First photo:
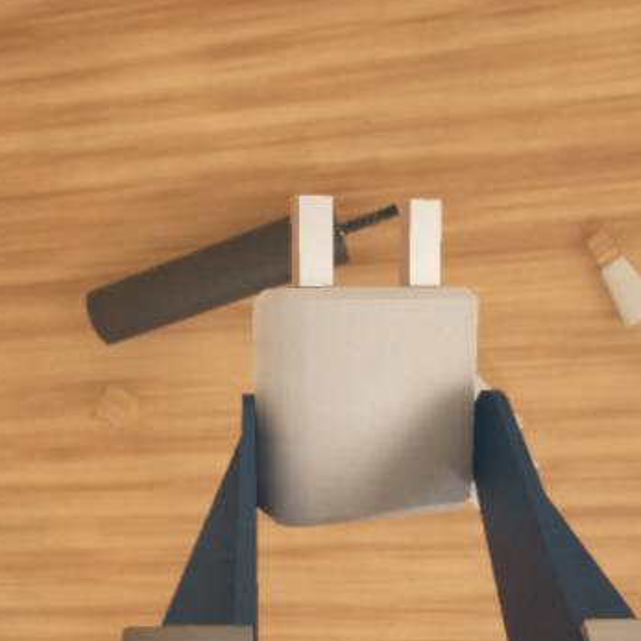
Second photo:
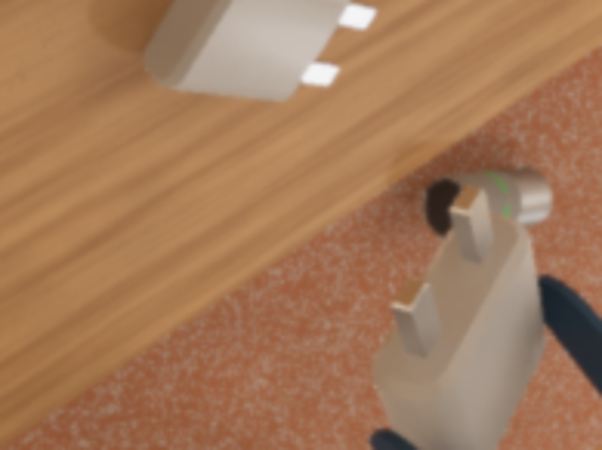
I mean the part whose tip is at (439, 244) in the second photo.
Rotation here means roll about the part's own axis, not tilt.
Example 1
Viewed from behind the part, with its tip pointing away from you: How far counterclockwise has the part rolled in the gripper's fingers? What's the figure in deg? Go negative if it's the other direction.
-18

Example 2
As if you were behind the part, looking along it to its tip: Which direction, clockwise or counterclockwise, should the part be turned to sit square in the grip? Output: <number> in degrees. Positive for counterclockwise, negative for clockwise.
18
